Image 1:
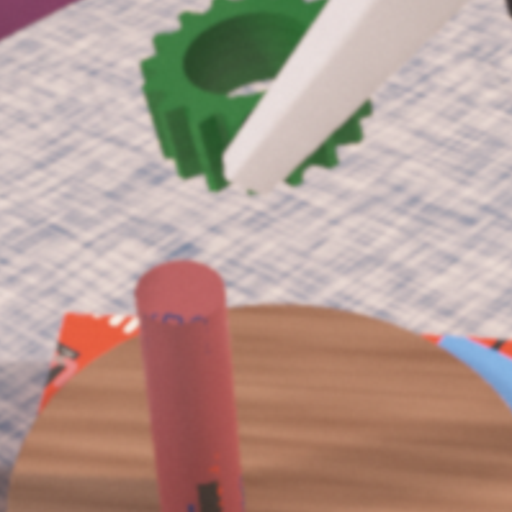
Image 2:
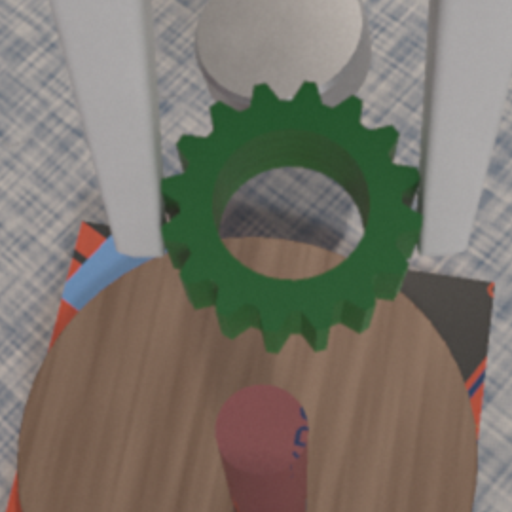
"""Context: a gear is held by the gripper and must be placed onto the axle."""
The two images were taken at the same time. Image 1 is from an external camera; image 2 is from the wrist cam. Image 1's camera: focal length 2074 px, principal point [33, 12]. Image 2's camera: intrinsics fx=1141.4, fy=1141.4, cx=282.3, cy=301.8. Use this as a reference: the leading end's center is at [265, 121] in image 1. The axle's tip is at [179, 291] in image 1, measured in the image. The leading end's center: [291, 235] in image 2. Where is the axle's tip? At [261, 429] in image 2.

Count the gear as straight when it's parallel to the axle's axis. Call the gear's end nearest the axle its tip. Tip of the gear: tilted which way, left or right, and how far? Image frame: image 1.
9° to the right
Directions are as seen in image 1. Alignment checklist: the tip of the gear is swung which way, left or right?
right
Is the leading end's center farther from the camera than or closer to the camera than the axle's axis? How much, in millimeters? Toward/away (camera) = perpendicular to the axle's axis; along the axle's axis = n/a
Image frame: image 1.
Closer, 4.6 mm
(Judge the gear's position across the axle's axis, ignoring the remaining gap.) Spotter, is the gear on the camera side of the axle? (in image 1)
Yes
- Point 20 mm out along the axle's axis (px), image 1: [168, 186]
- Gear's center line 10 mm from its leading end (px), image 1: [249, 63]
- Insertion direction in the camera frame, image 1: [0.12, 0.80, 0.58]
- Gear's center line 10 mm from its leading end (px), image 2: [290, 208]
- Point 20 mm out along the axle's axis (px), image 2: [257, 384]
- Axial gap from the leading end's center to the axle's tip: 33.8 mm
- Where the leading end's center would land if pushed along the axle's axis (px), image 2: [292, 336]
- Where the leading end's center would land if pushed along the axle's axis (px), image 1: [277, 306]
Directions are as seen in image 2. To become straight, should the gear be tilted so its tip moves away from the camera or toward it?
It should be tilted so its tip moves toward the camera.
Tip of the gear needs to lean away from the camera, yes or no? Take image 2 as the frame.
No
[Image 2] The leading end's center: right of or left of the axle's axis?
Right
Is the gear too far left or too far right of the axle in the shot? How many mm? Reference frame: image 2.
Right, 5.1 mm
